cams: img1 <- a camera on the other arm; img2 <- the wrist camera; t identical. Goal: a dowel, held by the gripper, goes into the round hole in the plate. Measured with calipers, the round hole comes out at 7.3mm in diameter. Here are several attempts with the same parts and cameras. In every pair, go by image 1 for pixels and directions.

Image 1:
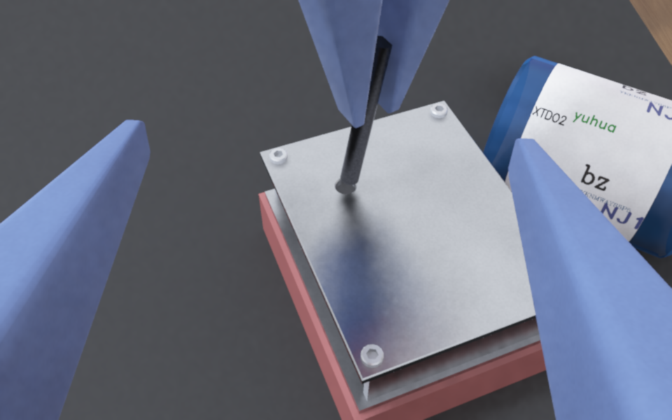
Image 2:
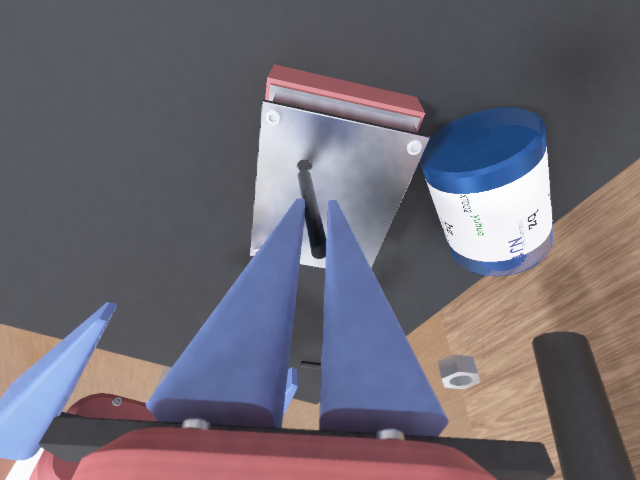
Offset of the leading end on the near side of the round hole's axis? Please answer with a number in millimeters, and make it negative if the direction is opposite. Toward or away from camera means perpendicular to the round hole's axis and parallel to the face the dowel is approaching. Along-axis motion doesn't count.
1
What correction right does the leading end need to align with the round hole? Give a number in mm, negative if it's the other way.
-1
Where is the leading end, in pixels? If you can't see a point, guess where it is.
[349, 178]
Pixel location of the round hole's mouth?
[345, 185]
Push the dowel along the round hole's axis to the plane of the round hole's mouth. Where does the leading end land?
[349, 188]

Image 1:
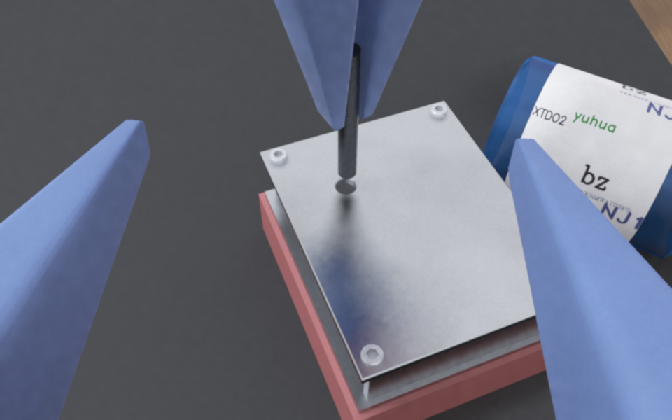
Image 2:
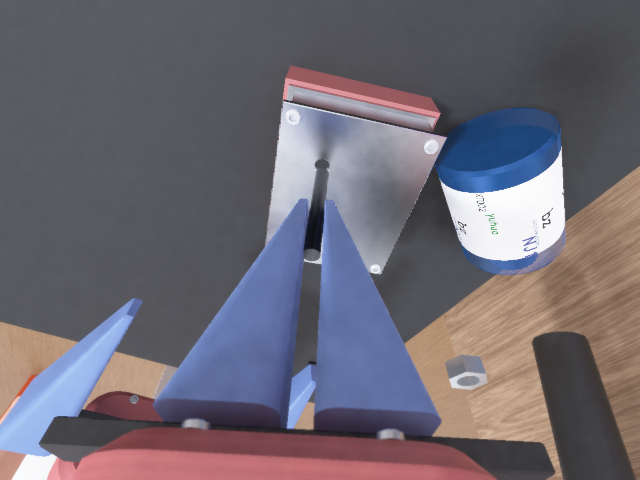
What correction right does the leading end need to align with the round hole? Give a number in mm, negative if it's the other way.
0
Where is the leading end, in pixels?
[347, 171]
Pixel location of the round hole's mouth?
[345, 185]
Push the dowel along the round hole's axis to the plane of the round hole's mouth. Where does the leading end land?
[346, 185]

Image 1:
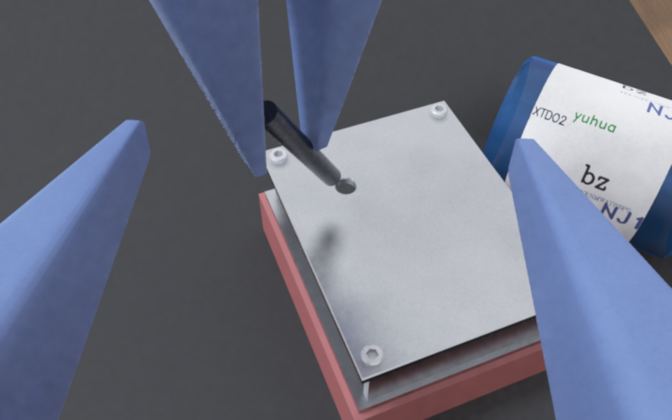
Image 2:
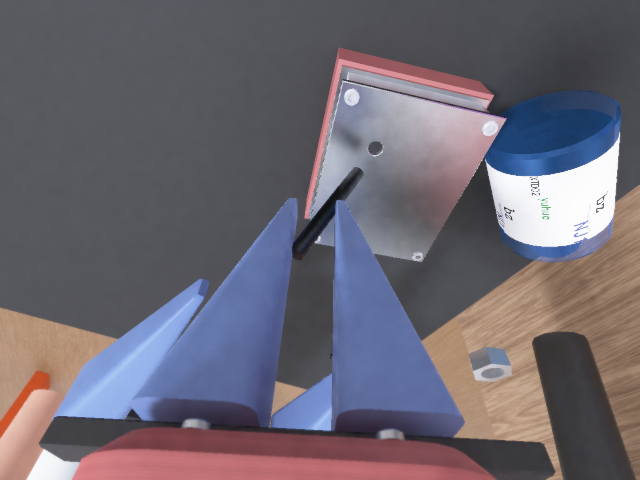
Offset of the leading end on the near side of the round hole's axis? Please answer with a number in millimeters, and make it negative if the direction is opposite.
9
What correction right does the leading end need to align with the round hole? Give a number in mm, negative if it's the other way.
5
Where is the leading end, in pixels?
[331, 176]
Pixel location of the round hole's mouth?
[345, 185]
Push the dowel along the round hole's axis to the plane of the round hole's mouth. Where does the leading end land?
[331, 205]

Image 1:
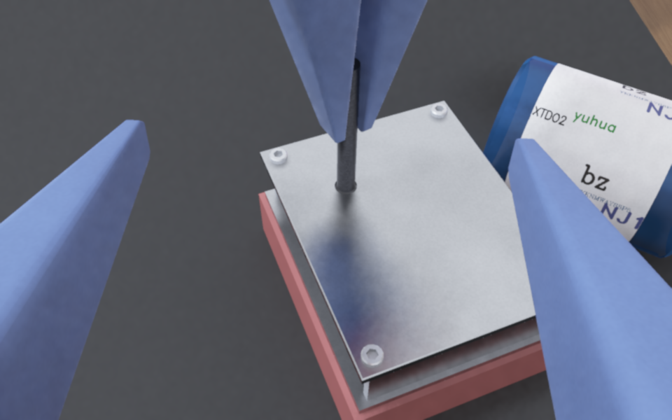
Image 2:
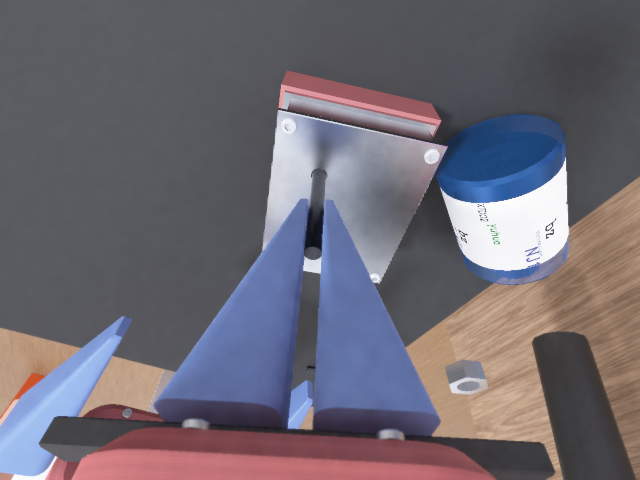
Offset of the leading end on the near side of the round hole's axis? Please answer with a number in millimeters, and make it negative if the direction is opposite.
0
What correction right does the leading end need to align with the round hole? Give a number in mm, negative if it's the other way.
0
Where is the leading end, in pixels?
[345, 185]
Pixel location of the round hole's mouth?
[345, 185]
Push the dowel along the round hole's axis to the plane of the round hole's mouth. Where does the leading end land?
[345, 185]

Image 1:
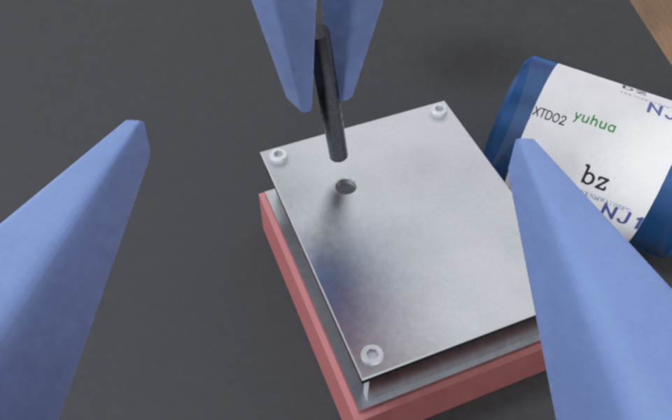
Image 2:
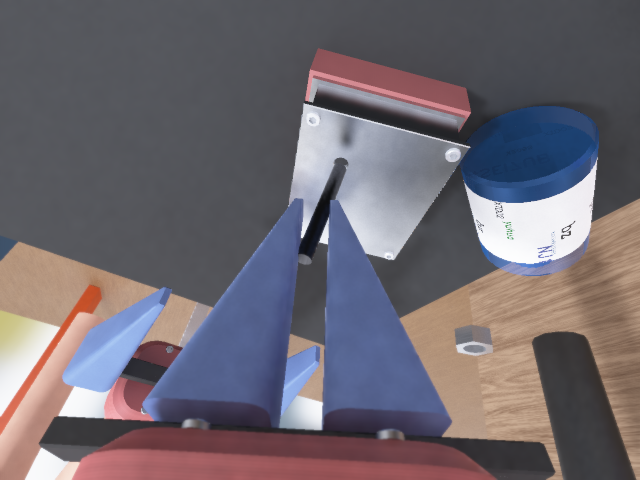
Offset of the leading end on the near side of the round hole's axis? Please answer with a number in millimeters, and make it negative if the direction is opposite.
-5
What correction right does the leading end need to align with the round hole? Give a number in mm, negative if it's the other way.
3
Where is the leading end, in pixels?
[338, 155]
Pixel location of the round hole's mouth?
[345, 185]
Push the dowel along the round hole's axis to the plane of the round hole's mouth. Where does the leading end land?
[338, 175]

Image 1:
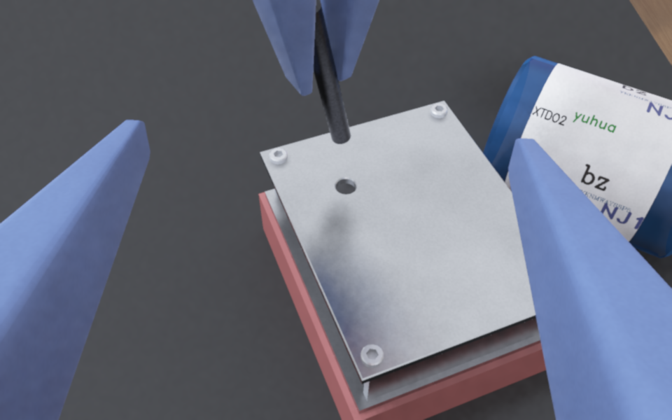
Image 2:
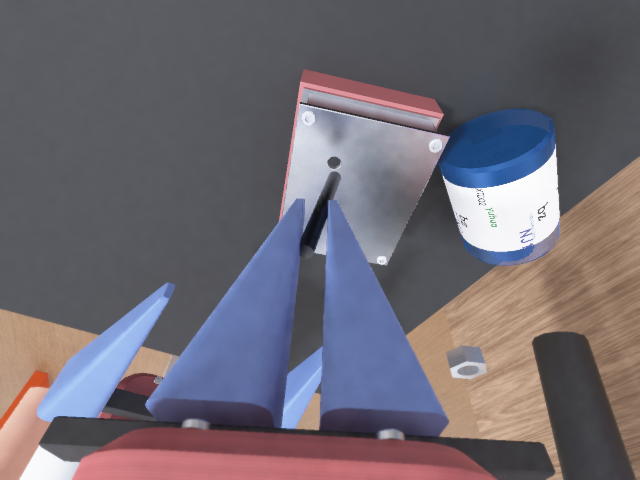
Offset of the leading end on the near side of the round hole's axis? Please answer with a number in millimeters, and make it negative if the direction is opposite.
-3
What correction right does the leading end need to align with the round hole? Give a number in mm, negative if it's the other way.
2
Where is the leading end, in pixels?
[341, 136]
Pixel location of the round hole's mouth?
[345, 185]
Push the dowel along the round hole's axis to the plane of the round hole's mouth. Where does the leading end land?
[340, 178]
